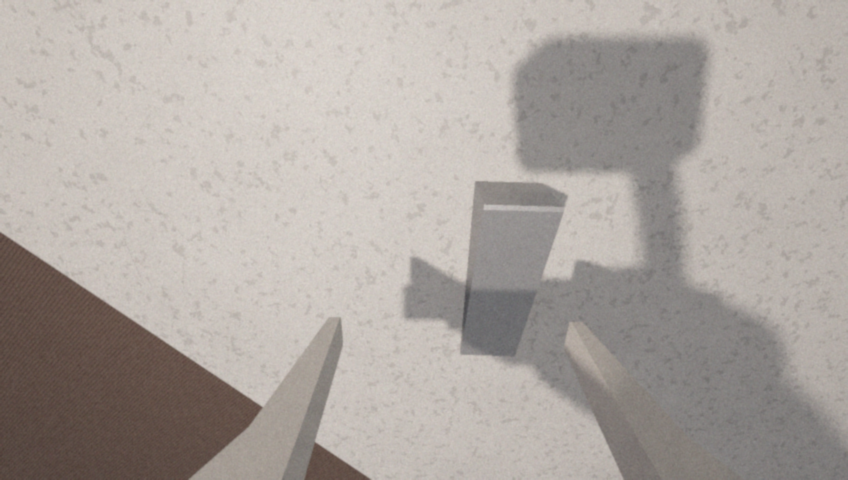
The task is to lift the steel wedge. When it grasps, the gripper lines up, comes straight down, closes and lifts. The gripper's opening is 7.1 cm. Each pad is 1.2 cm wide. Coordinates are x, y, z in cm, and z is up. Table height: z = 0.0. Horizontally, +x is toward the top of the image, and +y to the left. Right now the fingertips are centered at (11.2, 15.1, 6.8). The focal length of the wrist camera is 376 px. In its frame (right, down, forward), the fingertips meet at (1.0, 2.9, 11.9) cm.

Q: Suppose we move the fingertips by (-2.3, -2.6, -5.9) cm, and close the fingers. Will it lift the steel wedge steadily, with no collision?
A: Yes
